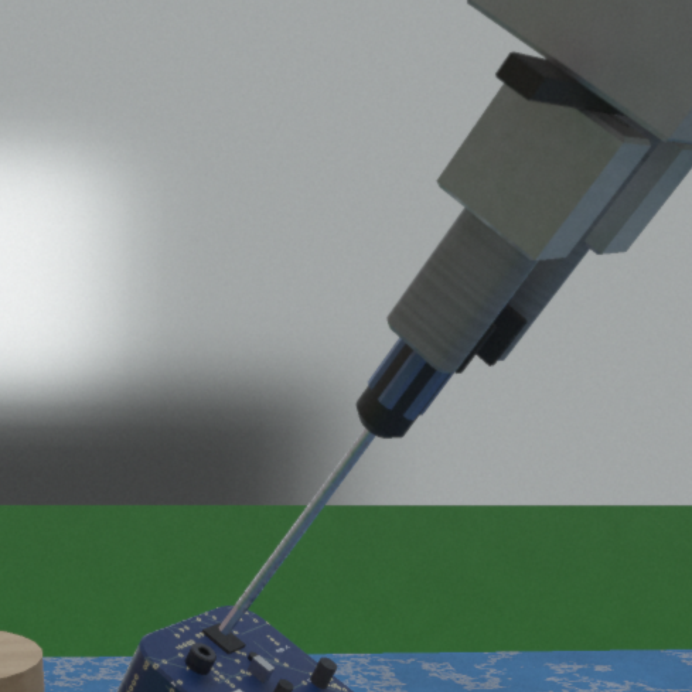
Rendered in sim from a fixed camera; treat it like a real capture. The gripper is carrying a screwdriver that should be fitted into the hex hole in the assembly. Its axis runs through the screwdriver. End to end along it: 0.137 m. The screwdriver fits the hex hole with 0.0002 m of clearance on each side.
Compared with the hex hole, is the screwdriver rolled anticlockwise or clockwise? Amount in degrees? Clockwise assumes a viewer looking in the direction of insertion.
Hard to tell from this view: somewhere between 6° clockwise and 46° anticlockwise. I'd look again from closer, or from another side.
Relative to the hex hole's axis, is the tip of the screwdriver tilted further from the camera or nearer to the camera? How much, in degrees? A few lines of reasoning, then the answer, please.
If it were straight, the screwdriver would be seen about 61° from end-on
It's seen about 55° from end-on
Its back end leans 61 - 55 = 6° nearer to the camera, so its tip points further from the camera
=> 6° further
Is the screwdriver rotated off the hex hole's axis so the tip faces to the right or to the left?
Left
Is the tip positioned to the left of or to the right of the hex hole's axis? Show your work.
Tip at (223, 630), hex hole at (204, 651)
Gap along the axis ≈ 8.6 mm
Pushed straight in, it lands at (212, 654)
Its miss has a component of 8.5 px to the right
Scale that way ≈ 3.49 px/mm
Offset = 8.5 / 3.49 = 2.4 mm
=> Right
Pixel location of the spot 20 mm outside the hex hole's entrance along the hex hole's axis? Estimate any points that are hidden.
(231, 595)
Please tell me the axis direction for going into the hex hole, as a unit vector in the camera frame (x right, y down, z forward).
[-0.38, 0.88, 0.29]
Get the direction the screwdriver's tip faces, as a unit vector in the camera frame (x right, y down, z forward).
[-0.47, 0.78, 0.42]
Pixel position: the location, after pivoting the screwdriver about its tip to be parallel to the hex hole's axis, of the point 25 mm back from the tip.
(258, 560)
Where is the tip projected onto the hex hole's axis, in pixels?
(216, 627)
